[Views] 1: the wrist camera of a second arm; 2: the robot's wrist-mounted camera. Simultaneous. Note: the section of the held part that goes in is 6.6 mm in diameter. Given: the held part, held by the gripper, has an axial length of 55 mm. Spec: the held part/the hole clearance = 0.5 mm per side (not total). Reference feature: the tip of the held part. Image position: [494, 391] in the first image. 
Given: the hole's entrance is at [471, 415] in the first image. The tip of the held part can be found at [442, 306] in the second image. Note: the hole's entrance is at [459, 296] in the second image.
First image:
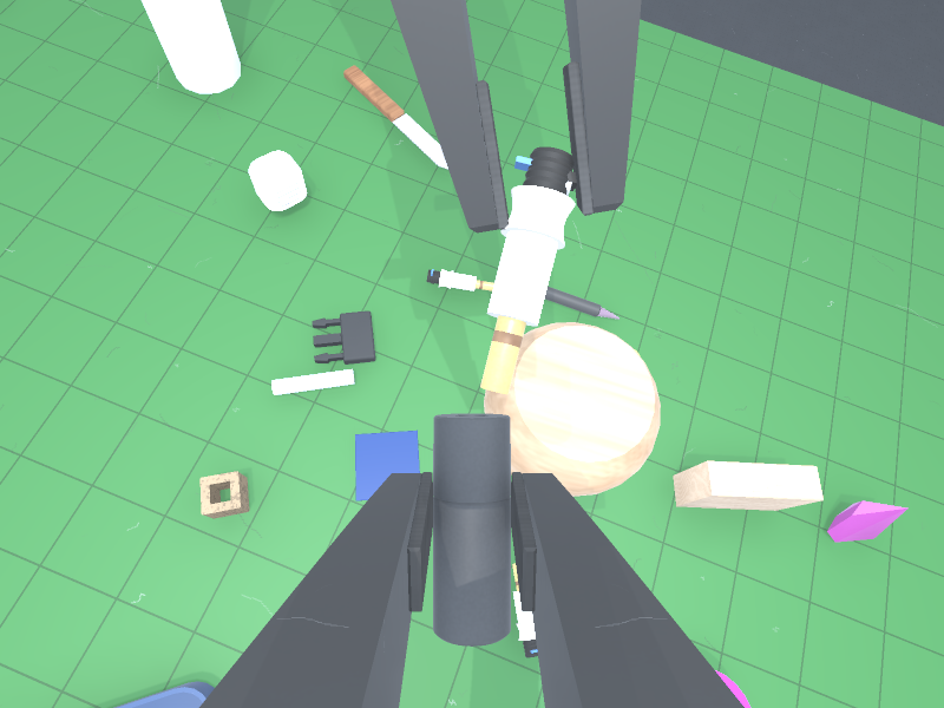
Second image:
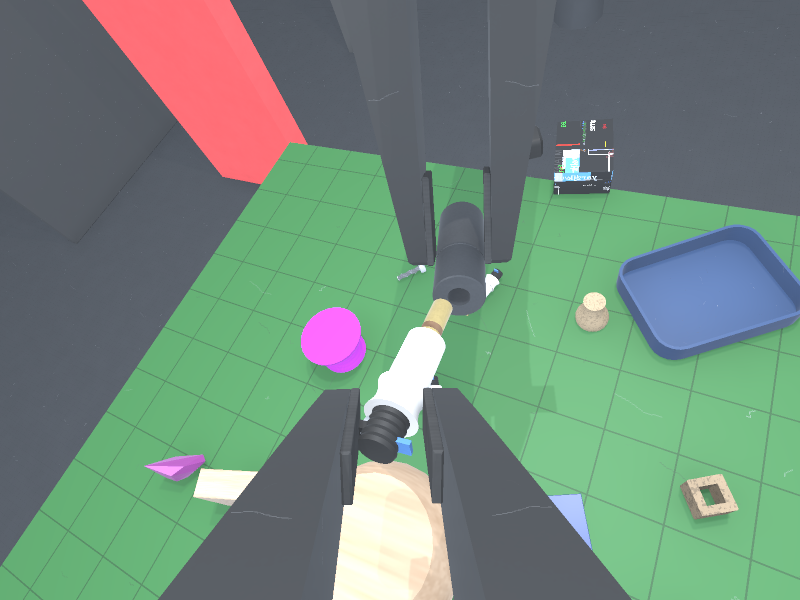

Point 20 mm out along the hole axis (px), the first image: [471, 327]
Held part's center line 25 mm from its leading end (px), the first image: [521, 283]
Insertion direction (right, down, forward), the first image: [0.00, 1.00, -0.05]
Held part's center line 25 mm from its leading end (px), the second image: [416, 362]
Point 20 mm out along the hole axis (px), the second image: [457, 340]
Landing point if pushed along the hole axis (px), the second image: [443, 295]
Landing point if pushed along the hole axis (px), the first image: [494, 415]

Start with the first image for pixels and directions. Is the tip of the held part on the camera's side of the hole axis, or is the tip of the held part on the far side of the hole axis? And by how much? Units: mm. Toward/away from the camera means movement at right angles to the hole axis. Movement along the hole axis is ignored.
0.8 mm to the camera's side

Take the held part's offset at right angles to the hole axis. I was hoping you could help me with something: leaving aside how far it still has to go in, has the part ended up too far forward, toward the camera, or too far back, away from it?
forward

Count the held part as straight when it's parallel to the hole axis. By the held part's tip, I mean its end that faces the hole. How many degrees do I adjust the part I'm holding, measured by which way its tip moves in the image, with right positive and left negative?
14°

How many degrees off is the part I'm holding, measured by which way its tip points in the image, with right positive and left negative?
-14°

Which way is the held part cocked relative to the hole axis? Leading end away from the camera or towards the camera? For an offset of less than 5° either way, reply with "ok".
ok

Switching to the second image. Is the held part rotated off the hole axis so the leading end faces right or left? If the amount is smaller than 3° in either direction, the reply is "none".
Right

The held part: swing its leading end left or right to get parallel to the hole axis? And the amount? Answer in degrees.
14° left

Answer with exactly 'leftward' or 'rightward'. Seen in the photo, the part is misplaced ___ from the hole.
leftward

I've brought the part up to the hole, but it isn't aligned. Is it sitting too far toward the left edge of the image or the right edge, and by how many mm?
The left edge, 5.0 mm
